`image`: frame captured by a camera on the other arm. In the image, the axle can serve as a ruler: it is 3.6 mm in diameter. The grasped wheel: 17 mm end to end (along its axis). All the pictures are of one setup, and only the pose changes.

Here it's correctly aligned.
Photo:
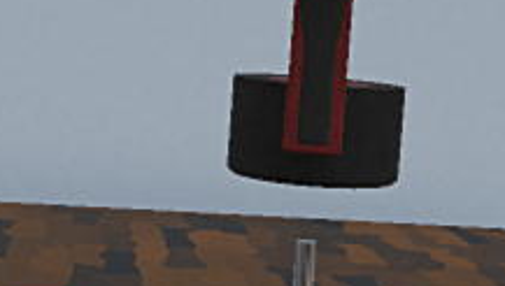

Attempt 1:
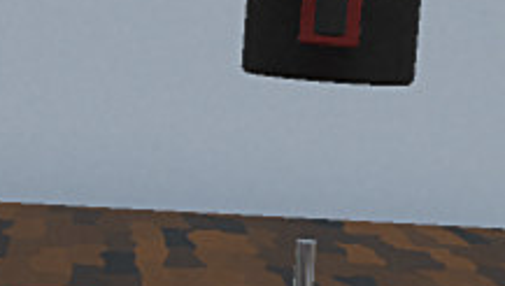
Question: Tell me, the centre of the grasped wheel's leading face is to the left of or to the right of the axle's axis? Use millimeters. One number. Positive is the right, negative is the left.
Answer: 1.4
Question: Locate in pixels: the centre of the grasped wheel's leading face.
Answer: [327, 78]
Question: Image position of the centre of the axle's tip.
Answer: [306, 241]
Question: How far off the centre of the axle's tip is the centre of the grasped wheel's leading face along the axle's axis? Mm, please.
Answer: 30.0 mm

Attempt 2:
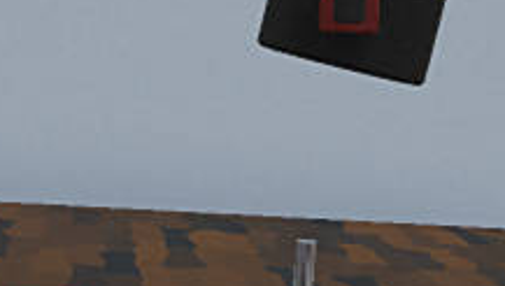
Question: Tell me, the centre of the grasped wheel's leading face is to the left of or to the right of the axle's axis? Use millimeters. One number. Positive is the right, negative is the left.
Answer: 3.4
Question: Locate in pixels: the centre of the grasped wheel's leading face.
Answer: [339, 65]
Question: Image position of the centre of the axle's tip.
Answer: [306, 241]
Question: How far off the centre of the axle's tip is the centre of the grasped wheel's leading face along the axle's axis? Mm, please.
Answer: 32.3 mm

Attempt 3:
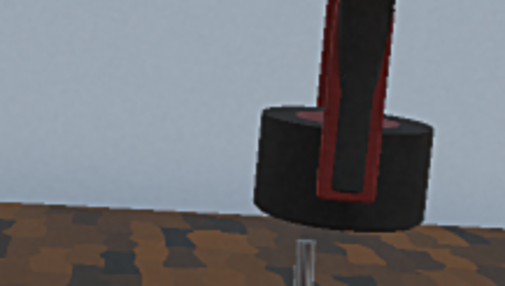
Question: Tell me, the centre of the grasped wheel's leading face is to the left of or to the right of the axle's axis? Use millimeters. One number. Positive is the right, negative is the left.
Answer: 5.2
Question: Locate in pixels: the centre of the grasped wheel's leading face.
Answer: [337, 213]
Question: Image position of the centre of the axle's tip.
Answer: [306, 241]
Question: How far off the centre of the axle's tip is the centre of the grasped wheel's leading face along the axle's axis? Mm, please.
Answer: 5.5 mm
